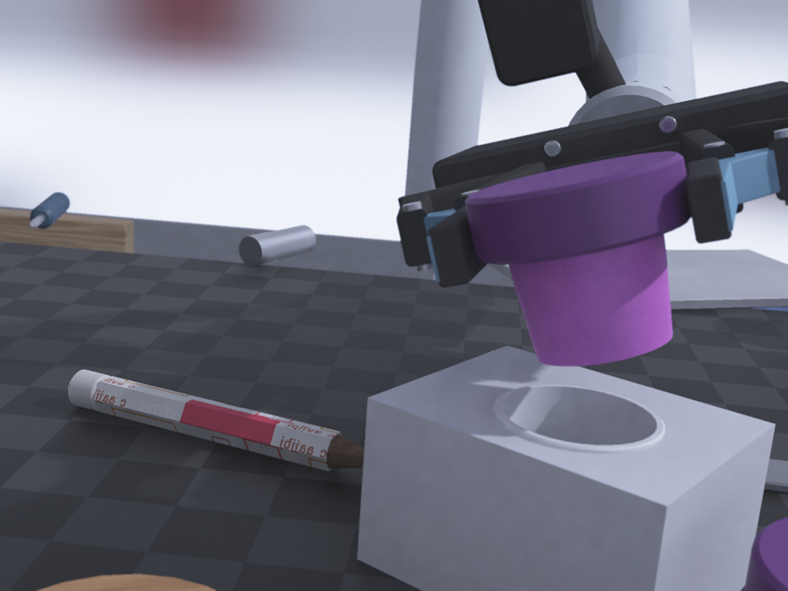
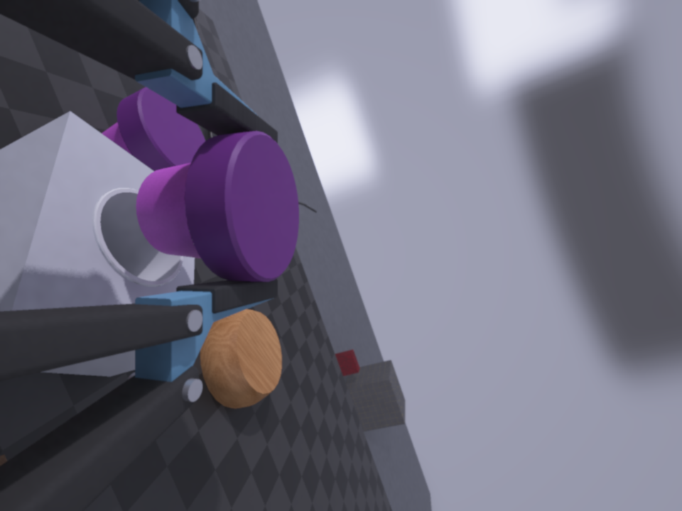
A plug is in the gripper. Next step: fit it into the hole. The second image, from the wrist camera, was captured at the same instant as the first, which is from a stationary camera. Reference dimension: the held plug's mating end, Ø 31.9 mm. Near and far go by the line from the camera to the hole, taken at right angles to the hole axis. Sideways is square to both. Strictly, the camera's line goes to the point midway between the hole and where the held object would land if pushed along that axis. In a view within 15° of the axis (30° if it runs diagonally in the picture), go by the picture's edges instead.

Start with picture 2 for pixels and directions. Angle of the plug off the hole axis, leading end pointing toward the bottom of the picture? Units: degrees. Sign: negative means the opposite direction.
-16
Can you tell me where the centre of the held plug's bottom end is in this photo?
[172, 212]
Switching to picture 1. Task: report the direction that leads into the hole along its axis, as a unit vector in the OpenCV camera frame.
[-0.07, 0.96, 0.27]
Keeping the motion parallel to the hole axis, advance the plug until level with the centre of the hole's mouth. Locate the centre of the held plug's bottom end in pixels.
[595, 412]
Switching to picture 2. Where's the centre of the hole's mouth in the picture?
[145, 236]
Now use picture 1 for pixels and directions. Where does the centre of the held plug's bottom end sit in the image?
[603, 345]
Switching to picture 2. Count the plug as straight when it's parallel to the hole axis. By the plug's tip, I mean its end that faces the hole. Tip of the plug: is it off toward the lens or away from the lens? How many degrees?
Away from the lens, 8°
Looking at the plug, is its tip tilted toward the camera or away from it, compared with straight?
away
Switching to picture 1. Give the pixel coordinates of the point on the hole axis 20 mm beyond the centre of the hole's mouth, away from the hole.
[589, 323]
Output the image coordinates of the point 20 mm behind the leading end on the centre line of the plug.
[586, 253]
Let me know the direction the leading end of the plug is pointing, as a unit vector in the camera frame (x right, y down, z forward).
[0.22, 0.96, 0.16]
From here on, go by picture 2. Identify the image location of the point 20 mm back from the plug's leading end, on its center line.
[224, 210]
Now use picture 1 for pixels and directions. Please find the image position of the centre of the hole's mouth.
[578, 413]
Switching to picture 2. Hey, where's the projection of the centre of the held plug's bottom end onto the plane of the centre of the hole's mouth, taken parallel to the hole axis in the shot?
[137, 227]
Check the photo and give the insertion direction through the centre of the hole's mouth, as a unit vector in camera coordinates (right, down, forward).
[-0.92, 0.30, 0.24]
